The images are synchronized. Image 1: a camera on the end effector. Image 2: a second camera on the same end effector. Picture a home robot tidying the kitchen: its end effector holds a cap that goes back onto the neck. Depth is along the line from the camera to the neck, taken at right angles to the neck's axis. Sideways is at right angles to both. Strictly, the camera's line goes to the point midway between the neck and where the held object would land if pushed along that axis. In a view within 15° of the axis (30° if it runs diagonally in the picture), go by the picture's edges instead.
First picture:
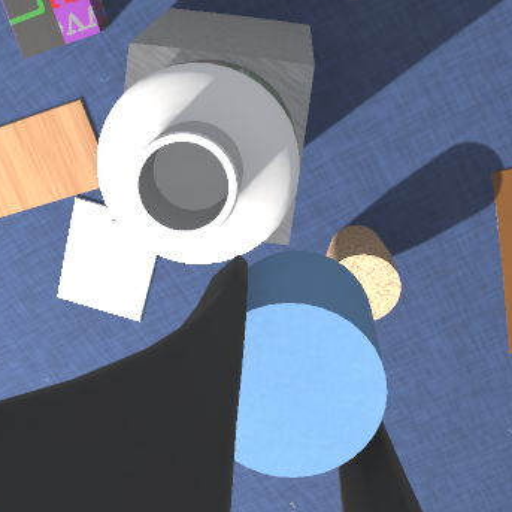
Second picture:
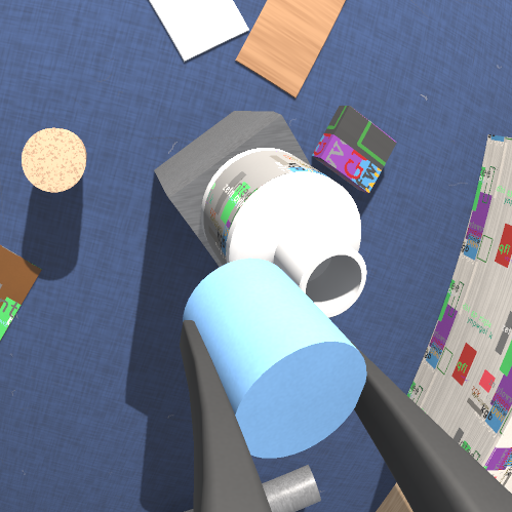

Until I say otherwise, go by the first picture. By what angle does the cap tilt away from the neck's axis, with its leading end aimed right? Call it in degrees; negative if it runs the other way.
4
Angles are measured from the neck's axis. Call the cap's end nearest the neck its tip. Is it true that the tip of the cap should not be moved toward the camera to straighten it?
No
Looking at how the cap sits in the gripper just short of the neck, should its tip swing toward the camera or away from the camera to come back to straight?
Its tip should swing 3° toward the camera.
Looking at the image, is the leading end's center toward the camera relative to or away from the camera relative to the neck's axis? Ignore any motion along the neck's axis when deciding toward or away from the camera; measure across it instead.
Away
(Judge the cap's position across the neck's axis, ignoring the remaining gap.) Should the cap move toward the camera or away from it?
toward
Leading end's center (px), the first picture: (297, 322)
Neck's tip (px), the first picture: (183, 186)
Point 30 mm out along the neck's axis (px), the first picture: (157, 226)
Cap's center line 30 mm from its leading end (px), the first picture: (290, 389)
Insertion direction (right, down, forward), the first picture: [0.05, -0.25, 0.97]
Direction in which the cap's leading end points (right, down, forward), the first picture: [0.11, -0.19, 0.98]
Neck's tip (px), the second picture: (334, 284)
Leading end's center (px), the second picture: (239, 312)
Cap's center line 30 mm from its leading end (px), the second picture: (299, 398)
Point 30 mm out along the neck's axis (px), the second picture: (392, 350)
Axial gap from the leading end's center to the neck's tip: 11.4 mm
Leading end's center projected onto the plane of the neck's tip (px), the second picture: (224, 287)
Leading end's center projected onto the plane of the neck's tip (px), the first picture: (296, 300)
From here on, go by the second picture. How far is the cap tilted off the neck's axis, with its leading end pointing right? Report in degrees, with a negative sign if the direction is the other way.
-3
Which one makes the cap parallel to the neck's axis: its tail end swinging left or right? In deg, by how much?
Left, 3°
